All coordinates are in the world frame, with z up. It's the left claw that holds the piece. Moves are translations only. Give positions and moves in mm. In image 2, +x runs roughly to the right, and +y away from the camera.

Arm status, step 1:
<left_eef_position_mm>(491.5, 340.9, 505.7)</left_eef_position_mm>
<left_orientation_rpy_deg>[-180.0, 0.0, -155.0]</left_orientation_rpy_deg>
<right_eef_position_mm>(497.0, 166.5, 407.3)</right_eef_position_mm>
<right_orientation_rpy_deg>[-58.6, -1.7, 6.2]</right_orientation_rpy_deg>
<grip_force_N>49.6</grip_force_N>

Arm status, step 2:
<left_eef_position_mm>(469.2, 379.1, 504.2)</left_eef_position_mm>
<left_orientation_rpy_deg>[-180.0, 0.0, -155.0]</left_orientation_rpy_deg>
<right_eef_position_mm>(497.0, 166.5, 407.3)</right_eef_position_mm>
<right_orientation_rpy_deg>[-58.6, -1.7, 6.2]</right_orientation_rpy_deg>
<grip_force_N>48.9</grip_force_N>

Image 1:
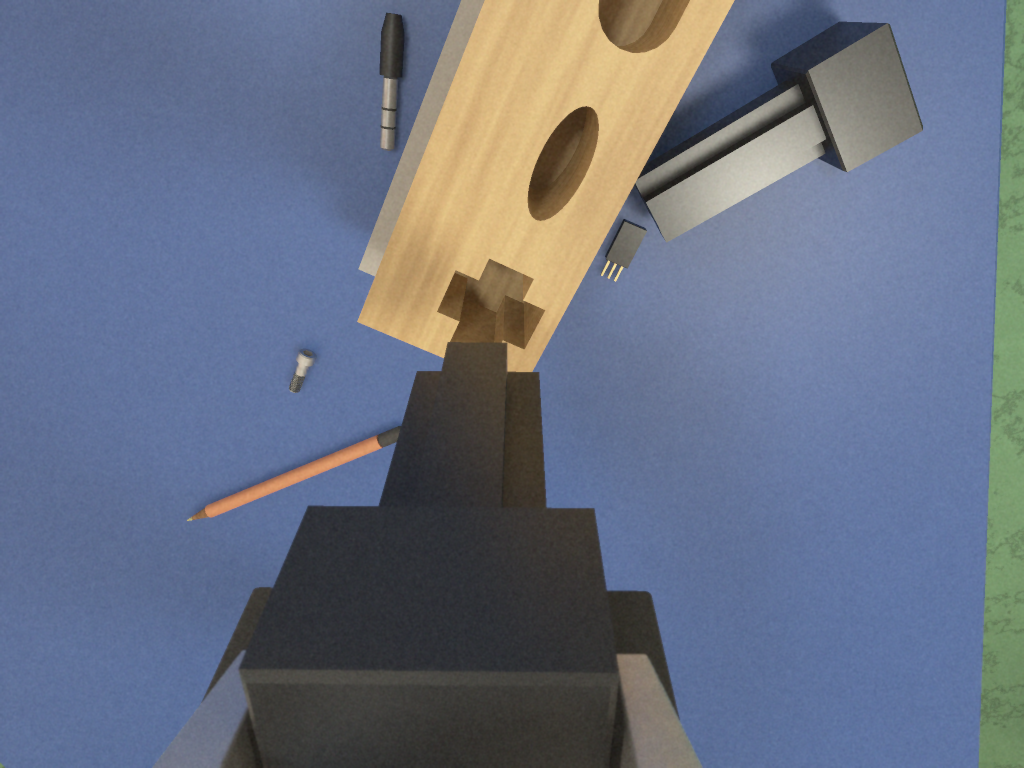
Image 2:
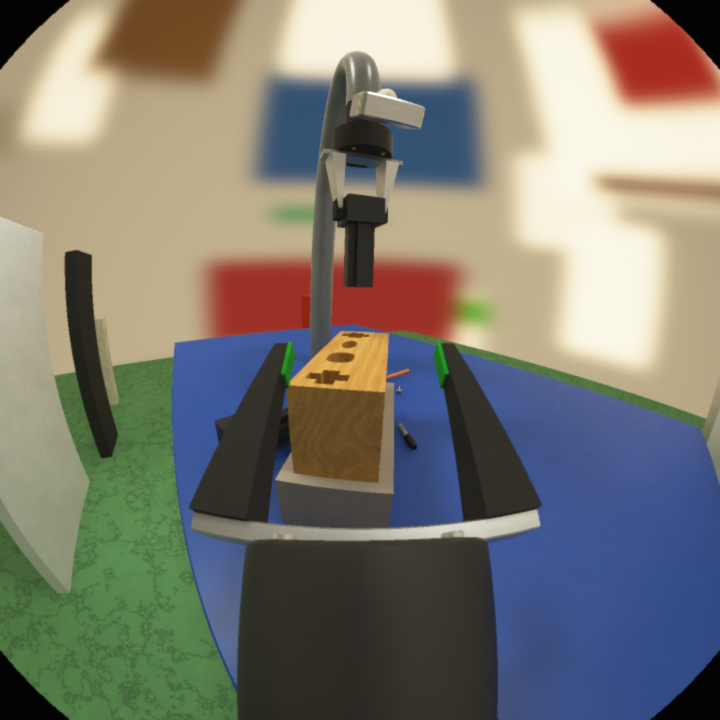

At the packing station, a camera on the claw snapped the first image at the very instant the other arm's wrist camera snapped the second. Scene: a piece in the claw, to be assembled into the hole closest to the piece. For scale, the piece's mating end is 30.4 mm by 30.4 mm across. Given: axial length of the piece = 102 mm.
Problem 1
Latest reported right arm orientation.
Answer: [-58.6, -1.7, 6.2]
